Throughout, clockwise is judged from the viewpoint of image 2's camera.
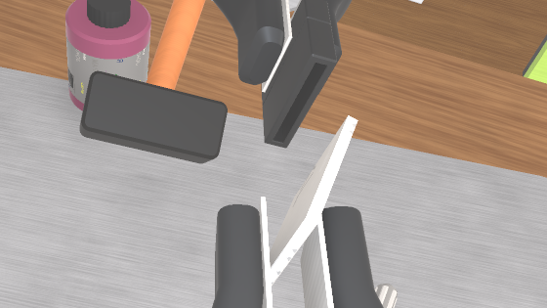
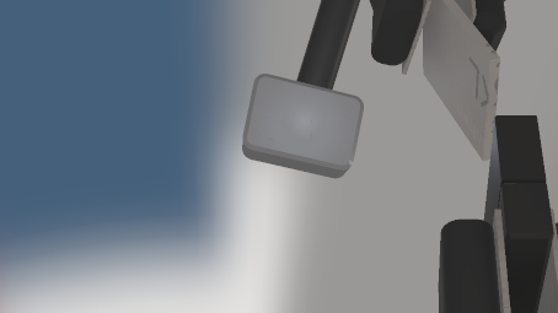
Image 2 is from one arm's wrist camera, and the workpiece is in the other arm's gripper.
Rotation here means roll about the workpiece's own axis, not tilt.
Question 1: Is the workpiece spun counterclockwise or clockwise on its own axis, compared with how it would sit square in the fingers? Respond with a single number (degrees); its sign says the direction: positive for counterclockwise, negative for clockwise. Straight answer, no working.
19
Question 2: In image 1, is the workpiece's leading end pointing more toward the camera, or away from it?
away
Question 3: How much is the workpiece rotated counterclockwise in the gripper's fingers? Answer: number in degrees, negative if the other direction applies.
19
